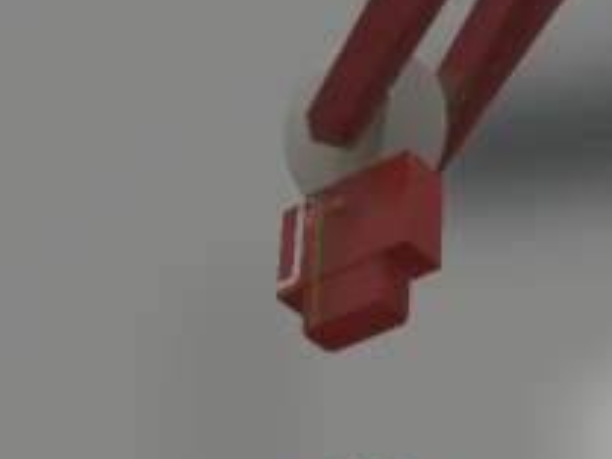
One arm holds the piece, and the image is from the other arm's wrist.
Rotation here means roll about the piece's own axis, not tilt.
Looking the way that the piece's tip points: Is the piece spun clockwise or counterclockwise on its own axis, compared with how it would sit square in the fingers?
clockwise
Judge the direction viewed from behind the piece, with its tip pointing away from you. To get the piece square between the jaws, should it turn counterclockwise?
yes
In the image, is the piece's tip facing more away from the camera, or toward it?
toward
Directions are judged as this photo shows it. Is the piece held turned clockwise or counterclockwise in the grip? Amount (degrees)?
counterclockwise, 23.0°
